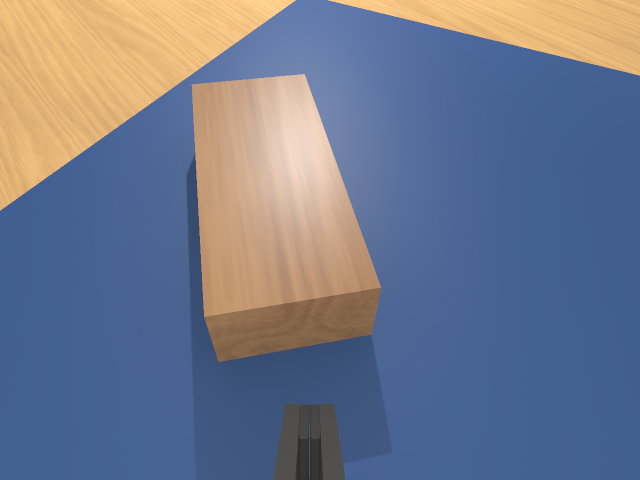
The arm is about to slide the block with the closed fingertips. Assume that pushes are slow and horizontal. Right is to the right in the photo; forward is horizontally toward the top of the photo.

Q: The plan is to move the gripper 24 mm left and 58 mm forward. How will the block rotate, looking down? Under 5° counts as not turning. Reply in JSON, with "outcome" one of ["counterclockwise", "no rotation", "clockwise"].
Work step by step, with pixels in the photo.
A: The push goes from (309, 432) to (243, 259).
In the photo, it goes mostly up.
The center of mass is at (269, 192). Projected to the push's height, it's at (268, 186).
The push's line passes left of the center of mass.
Pushing up, left of the center of mass, turns it clockwise.
Answer: {"outcome": "clockwise"}
